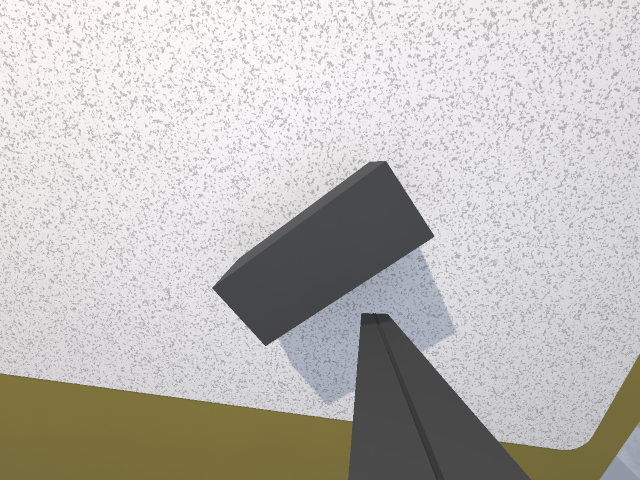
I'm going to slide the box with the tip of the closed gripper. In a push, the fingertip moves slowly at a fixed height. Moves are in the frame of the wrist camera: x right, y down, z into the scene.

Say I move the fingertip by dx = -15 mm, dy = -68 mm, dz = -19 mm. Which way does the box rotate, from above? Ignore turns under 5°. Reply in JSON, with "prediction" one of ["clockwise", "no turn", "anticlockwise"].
{"prediction": "anticlockwise"}
